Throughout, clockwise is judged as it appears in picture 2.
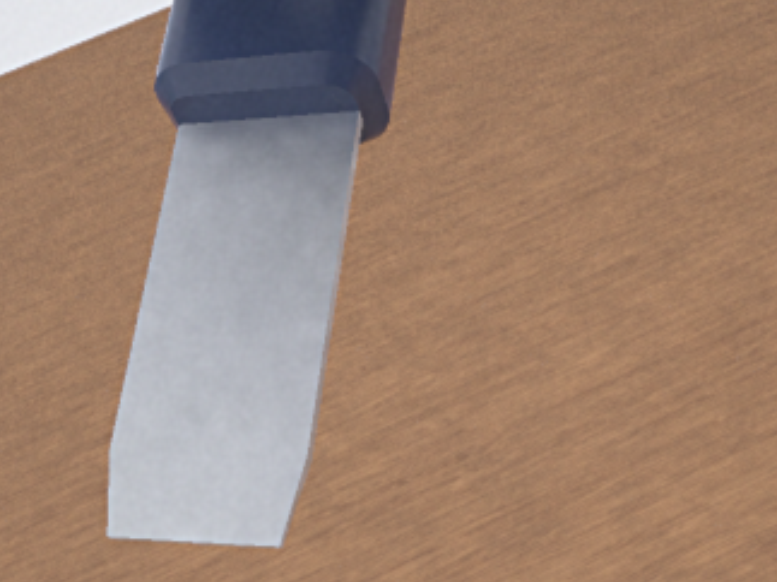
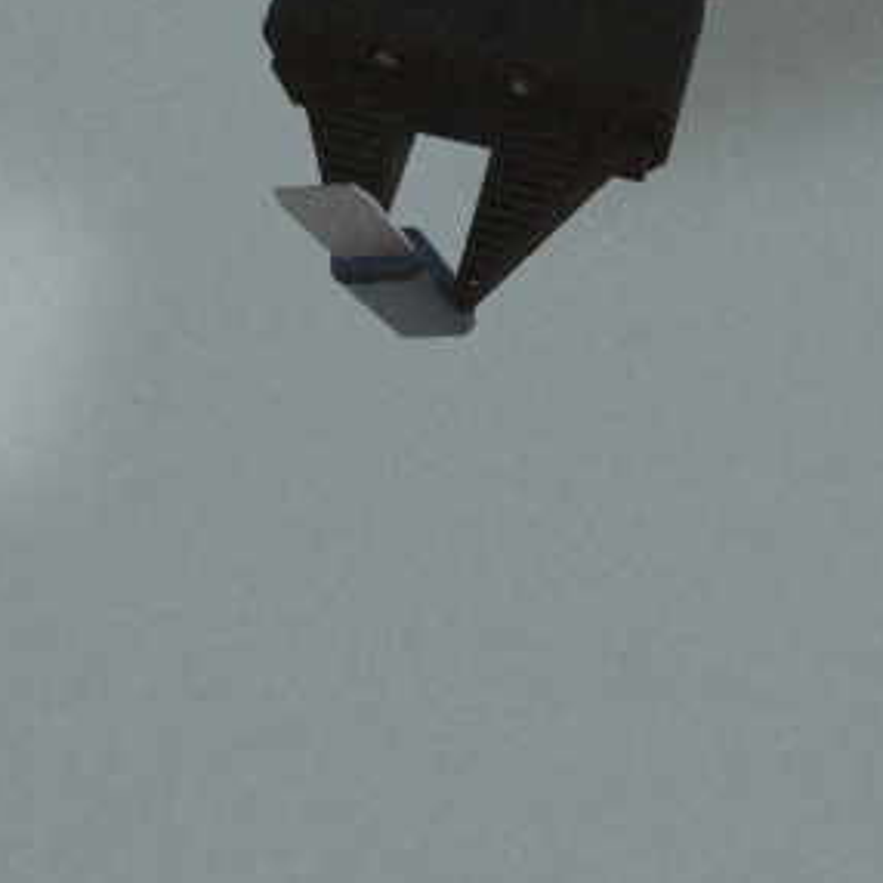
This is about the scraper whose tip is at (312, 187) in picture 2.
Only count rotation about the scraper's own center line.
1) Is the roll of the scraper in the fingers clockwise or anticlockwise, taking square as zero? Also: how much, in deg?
15.5 degrees anticlockwise
